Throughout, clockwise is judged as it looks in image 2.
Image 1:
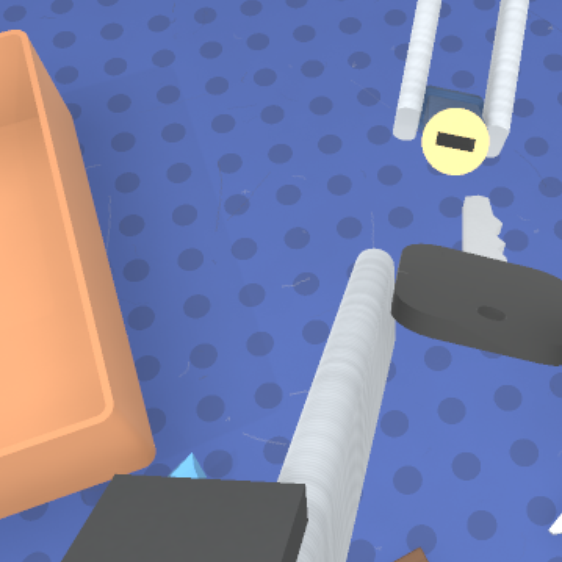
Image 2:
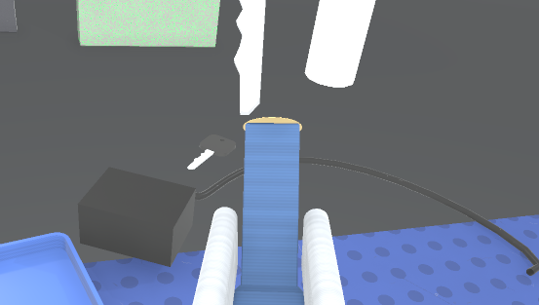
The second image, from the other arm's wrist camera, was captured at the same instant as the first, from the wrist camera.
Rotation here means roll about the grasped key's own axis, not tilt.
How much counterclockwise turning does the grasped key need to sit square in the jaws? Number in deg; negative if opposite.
-13
